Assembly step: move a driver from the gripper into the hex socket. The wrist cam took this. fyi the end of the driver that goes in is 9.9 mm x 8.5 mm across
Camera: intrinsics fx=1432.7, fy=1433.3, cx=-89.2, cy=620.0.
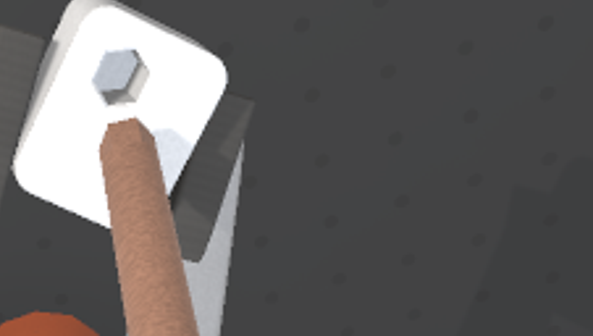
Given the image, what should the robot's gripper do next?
Swing the driver's rear end 6° right and 11° up in the image, pivoting on its tip. Roll it 9° clockwise, as seen from its rear end. Shift the driver 0.0096 m up in the image. Then slide it straight in.
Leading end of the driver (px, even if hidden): [125, 141]
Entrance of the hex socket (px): [122, 78]
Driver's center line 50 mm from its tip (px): [154, 286]
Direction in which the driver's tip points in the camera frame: [0.02, -0.68, 0.73]
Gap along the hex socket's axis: 0.0056 m
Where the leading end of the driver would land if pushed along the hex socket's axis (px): [119, 133]
